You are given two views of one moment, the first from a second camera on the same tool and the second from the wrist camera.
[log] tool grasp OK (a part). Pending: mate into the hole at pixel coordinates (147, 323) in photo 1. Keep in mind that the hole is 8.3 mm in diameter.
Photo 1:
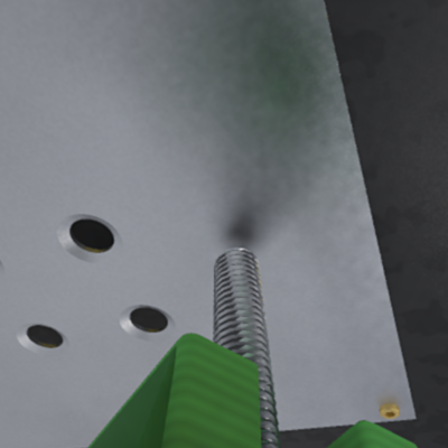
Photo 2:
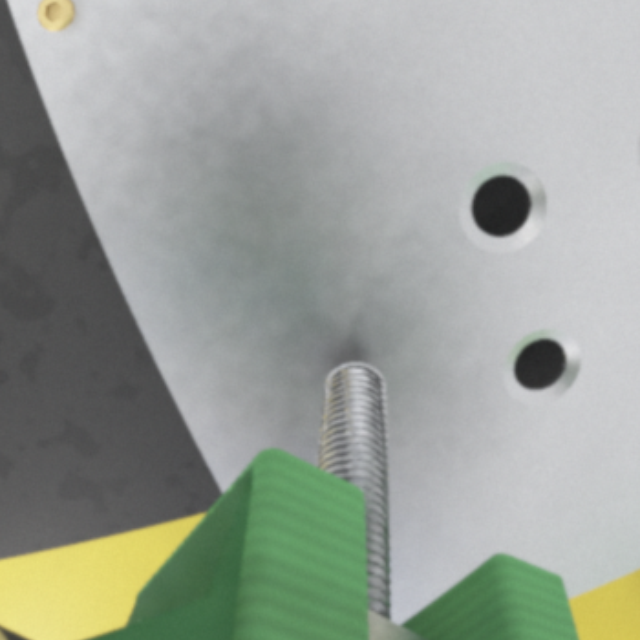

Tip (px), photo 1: [236, 265]
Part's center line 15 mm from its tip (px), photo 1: [239, 327]
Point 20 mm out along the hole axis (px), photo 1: [120, 414]
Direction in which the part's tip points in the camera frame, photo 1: [-0.05, -0.51, 0.86]
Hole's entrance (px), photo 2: [504, 208]
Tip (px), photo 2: [355, 386]
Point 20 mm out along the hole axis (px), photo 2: [566, 251]
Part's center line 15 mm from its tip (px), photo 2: [352, 463]
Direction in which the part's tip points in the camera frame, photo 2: [0.03, -0.44, 0.90]
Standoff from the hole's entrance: 3.5 mm
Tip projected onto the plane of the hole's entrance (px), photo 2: [352, 374]
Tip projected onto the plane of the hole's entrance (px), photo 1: [238, 251]
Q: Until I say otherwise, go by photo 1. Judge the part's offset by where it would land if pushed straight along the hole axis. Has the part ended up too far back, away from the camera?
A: No
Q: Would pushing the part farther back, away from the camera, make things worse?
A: No
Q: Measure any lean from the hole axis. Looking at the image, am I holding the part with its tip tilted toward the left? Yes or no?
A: Yes
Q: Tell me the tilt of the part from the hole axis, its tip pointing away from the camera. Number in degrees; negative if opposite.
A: 9
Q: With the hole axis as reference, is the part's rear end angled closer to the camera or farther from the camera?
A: Closer
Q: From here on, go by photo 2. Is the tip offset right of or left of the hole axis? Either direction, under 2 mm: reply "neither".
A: Left
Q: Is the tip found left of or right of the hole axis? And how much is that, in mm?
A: Left, 19.3 mm
